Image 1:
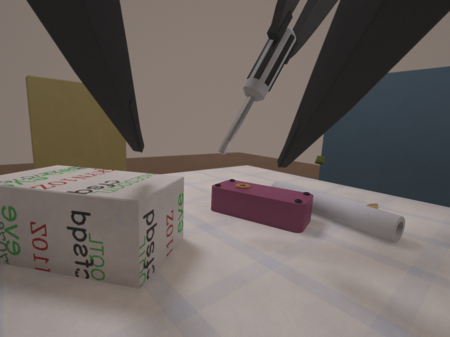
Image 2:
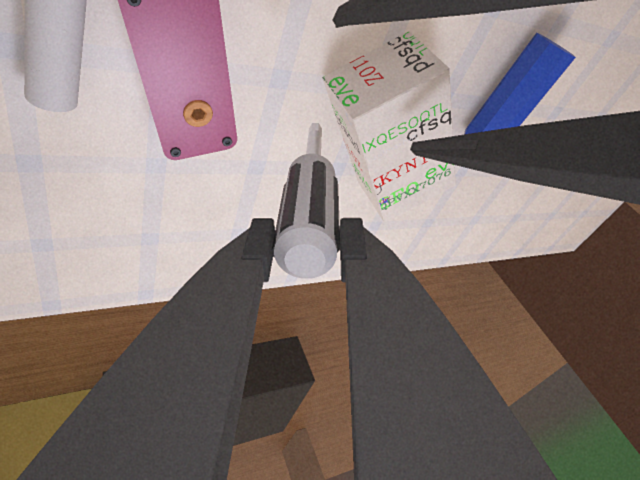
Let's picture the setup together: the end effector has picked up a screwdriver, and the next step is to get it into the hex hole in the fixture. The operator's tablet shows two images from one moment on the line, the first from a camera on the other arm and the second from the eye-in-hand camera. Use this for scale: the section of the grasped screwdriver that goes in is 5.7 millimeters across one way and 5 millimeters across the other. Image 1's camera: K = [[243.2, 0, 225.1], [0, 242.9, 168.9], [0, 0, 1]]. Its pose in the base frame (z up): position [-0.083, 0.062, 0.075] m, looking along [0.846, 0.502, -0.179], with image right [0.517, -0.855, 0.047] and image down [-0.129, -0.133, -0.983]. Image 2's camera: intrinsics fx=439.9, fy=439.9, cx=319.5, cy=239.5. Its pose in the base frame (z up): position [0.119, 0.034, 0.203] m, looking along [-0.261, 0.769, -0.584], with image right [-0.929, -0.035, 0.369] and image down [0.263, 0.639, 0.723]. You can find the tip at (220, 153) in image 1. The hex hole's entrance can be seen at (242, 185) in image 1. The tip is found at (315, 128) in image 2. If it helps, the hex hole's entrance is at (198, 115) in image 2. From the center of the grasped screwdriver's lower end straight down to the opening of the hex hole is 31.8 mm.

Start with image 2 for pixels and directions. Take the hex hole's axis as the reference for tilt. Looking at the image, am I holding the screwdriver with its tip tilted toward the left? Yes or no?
No
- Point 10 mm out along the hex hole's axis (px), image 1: (243, 174)
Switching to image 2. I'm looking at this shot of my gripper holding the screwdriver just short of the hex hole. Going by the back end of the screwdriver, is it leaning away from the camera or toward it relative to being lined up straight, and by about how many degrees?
Toward the camera, 23.5°
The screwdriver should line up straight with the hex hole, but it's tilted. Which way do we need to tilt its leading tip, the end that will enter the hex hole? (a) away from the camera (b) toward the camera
b
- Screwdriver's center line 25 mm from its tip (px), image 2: (313, 150)
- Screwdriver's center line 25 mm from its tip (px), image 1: (238, 121)
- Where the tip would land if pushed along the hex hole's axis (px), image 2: (291, 90)
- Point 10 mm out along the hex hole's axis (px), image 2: (203, 127)
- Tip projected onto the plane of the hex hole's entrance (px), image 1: (218, 197)
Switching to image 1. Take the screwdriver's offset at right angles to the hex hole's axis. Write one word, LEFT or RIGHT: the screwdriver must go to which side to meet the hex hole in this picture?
RIGHT
